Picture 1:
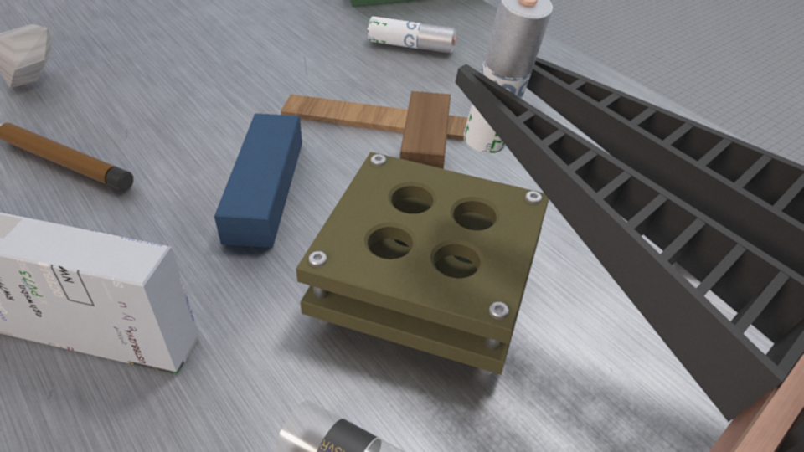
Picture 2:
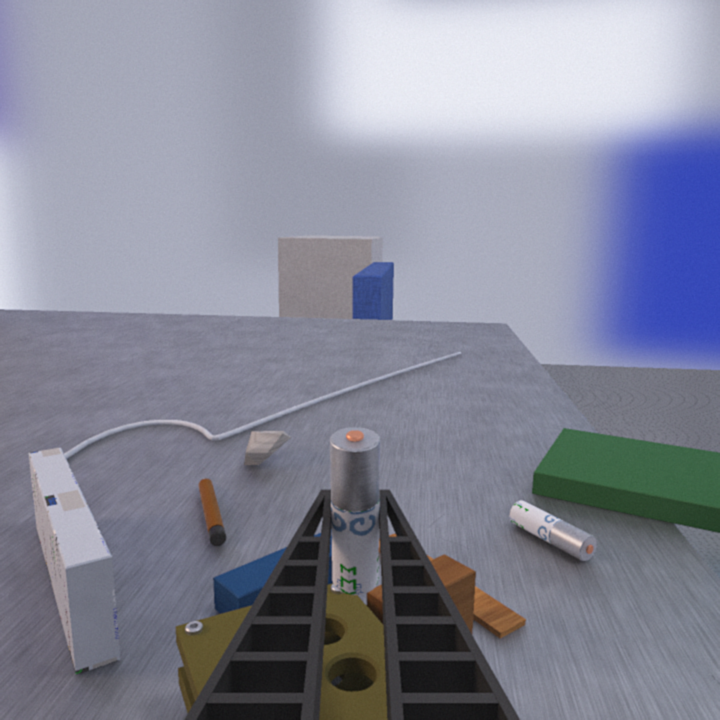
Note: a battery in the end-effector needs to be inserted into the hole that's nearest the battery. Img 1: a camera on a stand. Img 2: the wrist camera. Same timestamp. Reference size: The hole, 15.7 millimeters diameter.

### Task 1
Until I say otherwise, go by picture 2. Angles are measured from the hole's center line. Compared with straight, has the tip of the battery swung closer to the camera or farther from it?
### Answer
farther
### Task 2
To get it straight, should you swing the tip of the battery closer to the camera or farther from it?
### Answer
closer
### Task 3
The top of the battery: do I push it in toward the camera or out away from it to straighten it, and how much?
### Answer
Out away from the camera, 9 degrees
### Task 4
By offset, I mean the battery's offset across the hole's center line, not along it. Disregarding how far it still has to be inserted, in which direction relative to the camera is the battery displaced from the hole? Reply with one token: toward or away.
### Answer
away
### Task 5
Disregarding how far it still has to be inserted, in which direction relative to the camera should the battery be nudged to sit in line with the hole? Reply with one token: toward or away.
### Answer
toward
